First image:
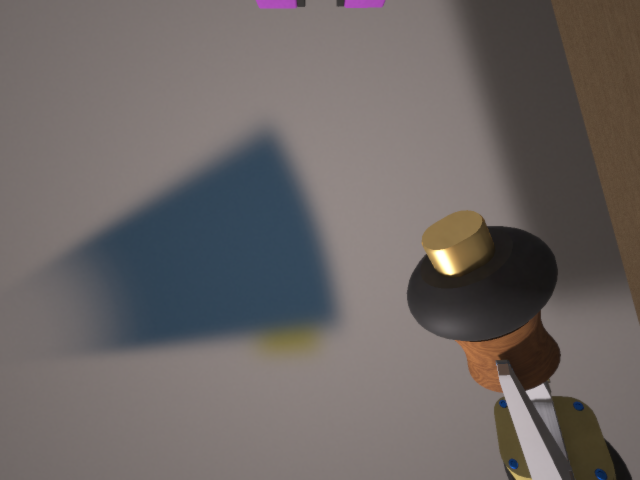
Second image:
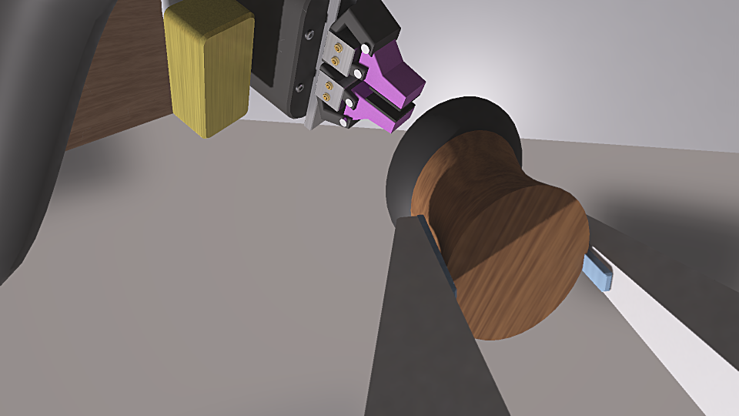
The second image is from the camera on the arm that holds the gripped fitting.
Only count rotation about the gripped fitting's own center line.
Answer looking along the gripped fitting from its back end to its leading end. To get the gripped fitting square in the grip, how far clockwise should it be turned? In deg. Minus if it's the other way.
-25

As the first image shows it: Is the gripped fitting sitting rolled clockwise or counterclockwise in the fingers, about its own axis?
Counterclockwise
